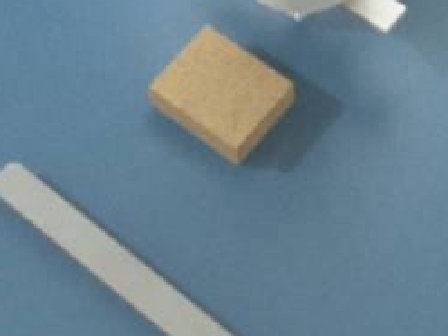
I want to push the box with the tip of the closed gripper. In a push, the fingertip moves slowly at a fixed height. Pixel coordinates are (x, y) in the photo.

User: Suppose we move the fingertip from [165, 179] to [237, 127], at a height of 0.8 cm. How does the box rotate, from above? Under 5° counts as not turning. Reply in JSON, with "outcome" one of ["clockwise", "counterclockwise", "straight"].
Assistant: {"outcome": "counterclockwise"}
